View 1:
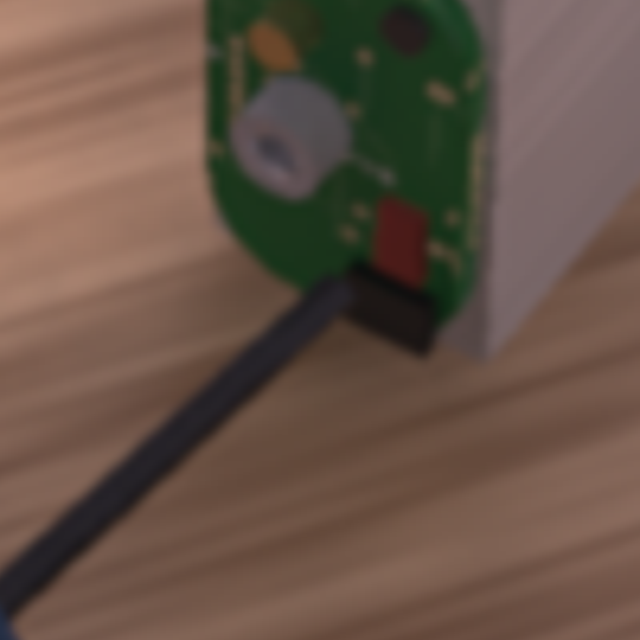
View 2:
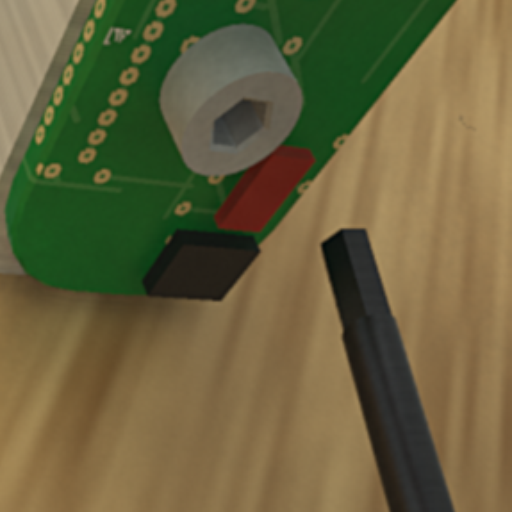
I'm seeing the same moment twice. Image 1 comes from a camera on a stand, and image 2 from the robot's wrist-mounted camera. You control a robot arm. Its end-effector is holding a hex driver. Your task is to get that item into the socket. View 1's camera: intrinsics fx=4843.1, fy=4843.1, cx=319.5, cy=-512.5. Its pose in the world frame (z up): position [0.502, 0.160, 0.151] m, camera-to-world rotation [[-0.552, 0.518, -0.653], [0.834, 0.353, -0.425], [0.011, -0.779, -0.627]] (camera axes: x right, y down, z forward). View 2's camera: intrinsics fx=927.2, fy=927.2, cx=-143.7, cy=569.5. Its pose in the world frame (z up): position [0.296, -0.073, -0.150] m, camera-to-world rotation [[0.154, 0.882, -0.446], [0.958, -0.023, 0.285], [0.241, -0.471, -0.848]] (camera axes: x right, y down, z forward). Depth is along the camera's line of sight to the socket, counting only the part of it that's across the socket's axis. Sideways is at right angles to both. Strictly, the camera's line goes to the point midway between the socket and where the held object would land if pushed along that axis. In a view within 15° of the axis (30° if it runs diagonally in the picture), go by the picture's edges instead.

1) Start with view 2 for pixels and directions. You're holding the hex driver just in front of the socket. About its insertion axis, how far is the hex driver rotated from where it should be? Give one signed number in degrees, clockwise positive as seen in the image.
-14°
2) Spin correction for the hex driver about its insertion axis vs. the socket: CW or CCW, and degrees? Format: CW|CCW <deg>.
CW 14
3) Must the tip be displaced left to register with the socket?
yes
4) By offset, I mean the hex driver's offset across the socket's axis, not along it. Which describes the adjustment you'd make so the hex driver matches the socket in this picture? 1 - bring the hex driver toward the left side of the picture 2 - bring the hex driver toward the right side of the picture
1
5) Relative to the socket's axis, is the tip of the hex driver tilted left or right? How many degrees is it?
8° right
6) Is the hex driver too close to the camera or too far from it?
Too far
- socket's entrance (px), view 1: (273, 155)
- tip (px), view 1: (340, 288)
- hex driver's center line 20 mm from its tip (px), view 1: (198, 419)
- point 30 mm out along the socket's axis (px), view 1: (91, 353)
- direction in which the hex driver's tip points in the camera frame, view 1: [0.66, -0.52, 0.54]
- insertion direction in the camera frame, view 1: [0.55, -0.52, 0.65]
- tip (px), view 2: (343, 241)
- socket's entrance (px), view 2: (240, 126)
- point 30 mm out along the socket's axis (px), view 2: (385, 411)
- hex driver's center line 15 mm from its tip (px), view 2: (382, 377)
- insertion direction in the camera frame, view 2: [-0.15, -0.88, 0.45]
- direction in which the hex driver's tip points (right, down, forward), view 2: [0.00, -0.91, 0.42]
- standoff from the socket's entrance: 6 mm
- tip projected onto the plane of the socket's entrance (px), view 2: (316, 191)
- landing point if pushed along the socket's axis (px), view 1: (378, 246)
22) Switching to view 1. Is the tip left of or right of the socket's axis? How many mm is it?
13 mm right
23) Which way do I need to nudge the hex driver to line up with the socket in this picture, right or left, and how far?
Left, 13 mm
